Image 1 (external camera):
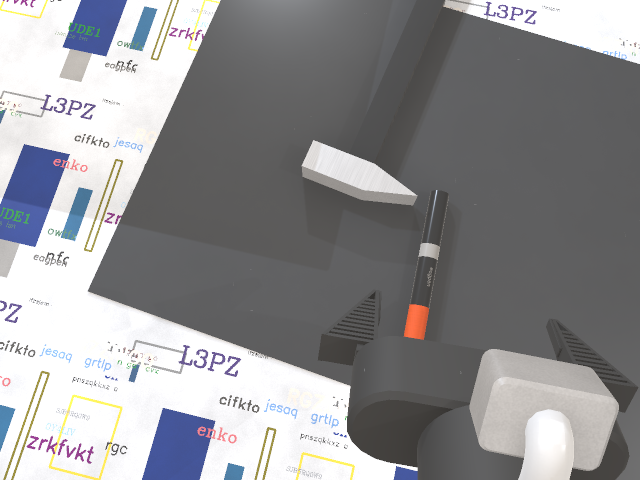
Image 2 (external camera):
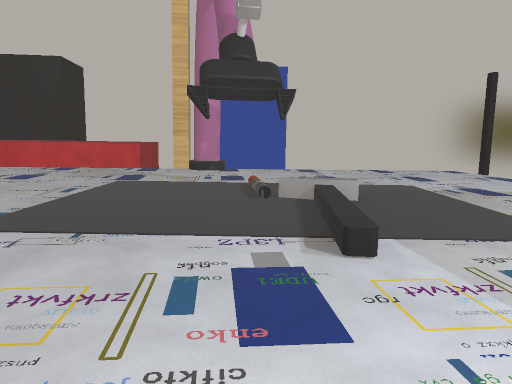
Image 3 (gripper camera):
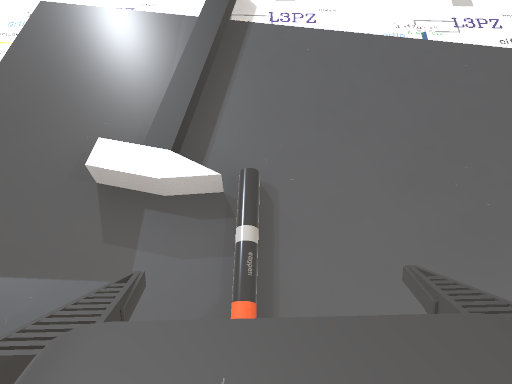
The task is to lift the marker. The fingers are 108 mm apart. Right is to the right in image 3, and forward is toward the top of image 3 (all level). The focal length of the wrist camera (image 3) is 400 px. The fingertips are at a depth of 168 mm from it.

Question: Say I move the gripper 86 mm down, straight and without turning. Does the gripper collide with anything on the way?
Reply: No
